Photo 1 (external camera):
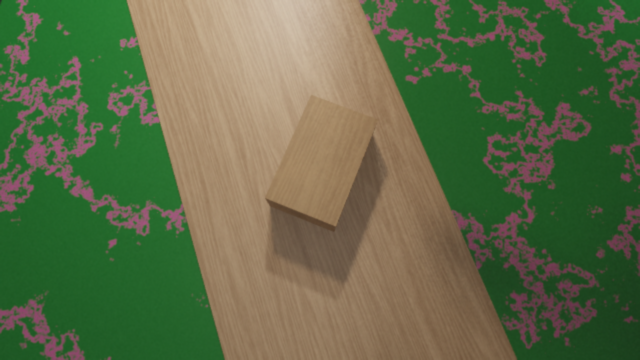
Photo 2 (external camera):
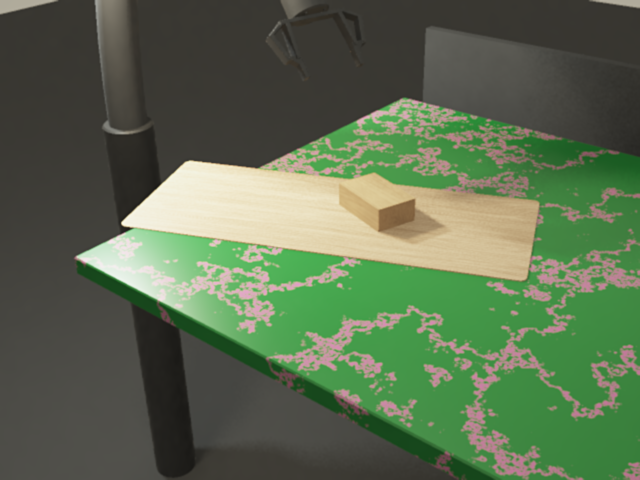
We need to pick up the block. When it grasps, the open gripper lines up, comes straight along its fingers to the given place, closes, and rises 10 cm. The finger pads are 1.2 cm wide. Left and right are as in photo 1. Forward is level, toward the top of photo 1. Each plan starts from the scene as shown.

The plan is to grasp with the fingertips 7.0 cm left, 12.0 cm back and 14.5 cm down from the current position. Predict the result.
It's held firmly, and lifts cleanly.

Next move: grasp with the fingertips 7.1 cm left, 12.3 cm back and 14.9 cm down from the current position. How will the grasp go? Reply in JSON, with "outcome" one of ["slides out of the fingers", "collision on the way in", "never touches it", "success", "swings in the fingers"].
{"outcome": "success"}

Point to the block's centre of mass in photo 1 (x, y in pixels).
(322, 163)

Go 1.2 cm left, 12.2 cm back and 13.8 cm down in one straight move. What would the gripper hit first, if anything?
The block

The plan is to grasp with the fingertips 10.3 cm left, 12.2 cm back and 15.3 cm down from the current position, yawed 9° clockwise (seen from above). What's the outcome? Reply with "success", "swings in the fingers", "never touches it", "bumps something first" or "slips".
bumps something first

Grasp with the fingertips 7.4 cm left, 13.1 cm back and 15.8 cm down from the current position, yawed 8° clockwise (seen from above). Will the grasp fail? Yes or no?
No

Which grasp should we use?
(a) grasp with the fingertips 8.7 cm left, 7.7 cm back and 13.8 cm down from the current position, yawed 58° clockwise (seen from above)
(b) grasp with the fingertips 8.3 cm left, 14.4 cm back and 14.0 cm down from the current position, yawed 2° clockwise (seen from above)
(b)

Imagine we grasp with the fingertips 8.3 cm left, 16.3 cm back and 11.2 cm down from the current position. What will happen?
The fingers miss it, and close on air.

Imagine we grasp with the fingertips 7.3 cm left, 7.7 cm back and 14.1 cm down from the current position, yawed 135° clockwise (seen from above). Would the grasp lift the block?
No
